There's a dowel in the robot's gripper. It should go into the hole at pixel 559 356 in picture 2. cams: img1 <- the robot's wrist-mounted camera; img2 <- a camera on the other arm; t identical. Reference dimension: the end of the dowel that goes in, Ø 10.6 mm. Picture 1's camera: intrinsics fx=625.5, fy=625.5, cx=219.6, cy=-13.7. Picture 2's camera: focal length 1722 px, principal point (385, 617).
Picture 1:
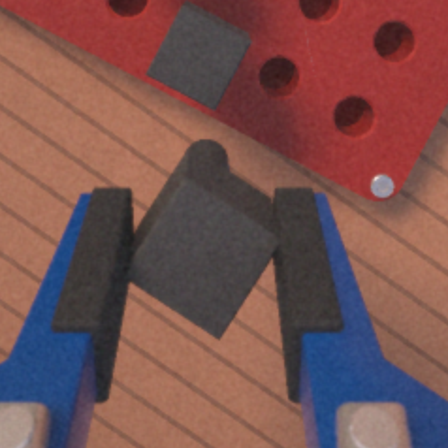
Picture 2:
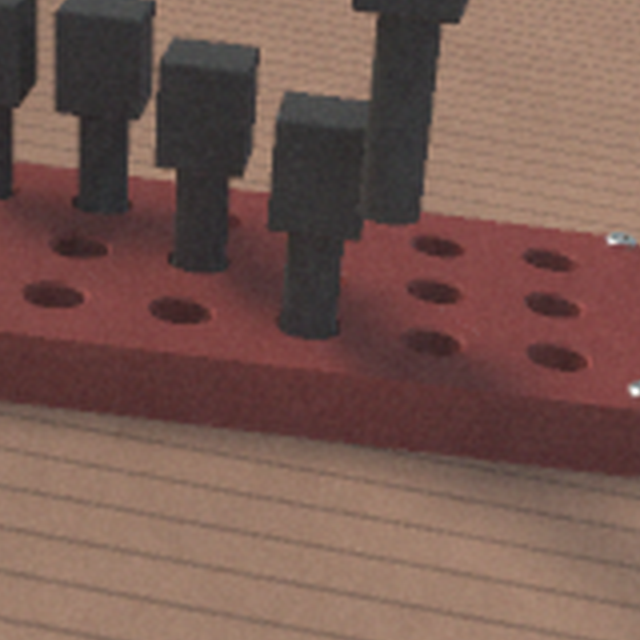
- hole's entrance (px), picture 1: (354, 117)
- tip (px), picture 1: (205, 161)
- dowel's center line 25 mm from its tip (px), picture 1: (204, 195)
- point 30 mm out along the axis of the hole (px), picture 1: (382, 148)
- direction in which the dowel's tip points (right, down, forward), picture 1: [-0.01, 0.02, 1.00]
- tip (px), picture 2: (389, 215)
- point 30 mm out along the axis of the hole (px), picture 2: (586, 205)
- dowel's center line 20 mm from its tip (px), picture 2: (401, 96)
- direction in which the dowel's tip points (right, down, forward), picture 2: [-0.10, 0.85, 0.52]
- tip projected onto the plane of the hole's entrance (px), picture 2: (369, 384)
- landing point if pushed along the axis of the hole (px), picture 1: (208, 127)
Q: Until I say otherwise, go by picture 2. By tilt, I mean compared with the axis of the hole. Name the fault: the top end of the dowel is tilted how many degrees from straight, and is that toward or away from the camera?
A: 3 degrees away from the camera
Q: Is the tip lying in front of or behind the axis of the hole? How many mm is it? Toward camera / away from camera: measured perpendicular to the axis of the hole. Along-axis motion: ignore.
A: 23.6 mm in front
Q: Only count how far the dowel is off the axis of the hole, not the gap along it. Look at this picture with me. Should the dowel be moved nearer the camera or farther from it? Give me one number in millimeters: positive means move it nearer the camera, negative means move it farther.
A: -23.6 mm
